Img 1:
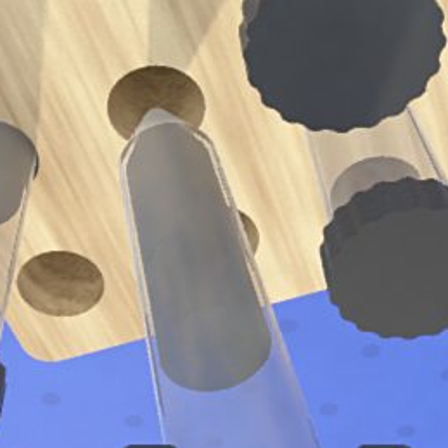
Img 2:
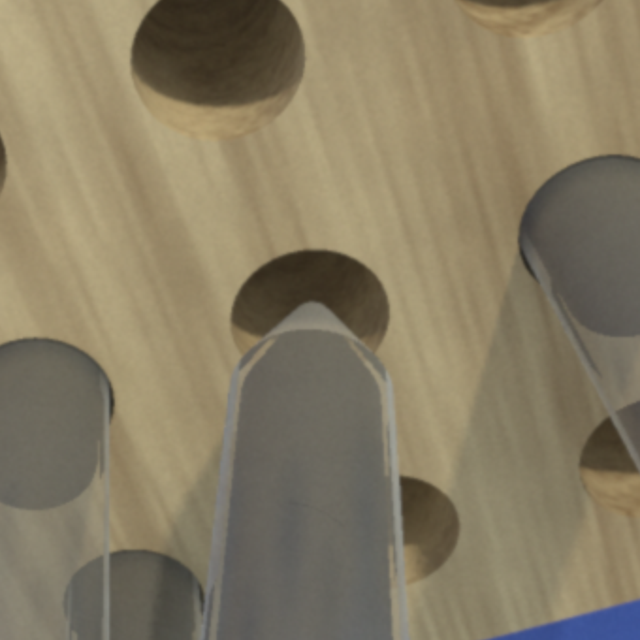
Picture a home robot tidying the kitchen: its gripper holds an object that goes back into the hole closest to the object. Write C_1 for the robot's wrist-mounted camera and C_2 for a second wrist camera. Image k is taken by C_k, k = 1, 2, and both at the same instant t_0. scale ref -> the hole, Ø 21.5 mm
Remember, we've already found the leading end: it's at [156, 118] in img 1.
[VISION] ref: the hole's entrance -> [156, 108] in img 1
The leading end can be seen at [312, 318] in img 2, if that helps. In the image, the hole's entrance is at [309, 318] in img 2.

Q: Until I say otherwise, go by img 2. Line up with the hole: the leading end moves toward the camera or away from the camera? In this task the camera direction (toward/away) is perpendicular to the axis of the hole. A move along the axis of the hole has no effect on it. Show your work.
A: Img 2: leading end at [312, 318], hole at [309, 318]
Img 1: leading end at [156, 118], hole at [156, 108]
Let g be the gap along the axis, d the offset away from img 2's camera, and s the offset to the right in img 2
s ≈ 0.4 mm
In img 2 it looks 0.0 mm out along the axis: 0.54 g + 0.84 d = 0.0
In img 1 it looks 2.1 mm out along the axis: 0.53 g - 0.82 d + 0.22 s = 2.1
Solving: g = 1.9 mm, d = -1.2 mm
Final answer: Away
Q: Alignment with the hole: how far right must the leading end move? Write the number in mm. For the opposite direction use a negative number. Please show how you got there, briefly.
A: Leading end at [312, 318], hole at [309, 318]
Gap along the axis ≈ 1.9 mm
Pushed straight in, it lands at [310, 310]
Its miss has a component of 2.7 px right
Scale that way ≈ 7.48 px/mm
Offset = 2.7 / 7.48 = 0.4 mm
Final answer: -0.4
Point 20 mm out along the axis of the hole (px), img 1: [156, 162]
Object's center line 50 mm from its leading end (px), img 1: [196, 275]
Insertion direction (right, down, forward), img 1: [0.00, -0.47, 0.88]
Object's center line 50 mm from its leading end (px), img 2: [305, 580]
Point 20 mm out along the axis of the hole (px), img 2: [329, 404]
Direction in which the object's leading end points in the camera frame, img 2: [0.14, -0.48, 0.87]
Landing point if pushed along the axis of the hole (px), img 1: [156, 113]
